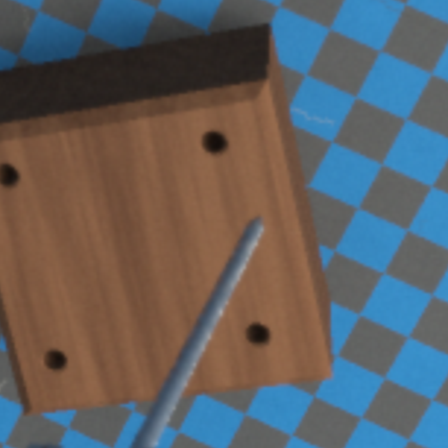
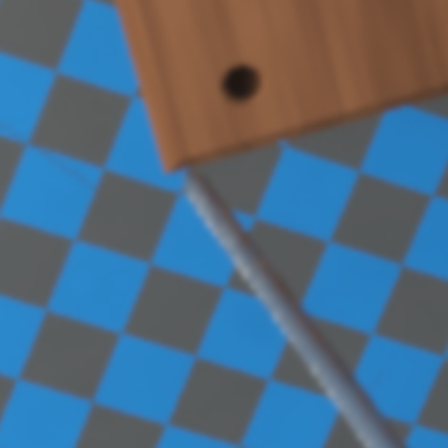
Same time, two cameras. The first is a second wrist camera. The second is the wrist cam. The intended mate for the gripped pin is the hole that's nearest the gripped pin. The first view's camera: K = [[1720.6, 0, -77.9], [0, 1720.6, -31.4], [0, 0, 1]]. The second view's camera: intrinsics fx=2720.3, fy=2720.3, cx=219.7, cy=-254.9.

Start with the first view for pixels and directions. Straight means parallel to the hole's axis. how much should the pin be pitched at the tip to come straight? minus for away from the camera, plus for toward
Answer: -2°
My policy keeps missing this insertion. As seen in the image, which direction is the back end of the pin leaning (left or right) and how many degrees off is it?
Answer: Left, 11 degrees
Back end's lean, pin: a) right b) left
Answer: b
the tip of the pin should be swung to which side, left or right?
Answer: left
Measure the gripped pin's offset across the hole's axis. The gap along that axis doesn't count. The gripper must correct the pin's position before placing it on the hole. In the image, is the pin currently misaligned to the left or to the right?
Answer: To the right
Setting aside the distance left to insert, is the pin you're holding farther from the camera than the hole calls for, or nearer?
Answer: Farther
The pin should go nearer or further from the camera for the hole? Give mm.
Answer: Nearer, 0.8 mm.
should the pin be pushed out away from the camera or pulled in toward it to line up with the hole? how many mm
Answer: pulled in toward the camera, 0.8 mm
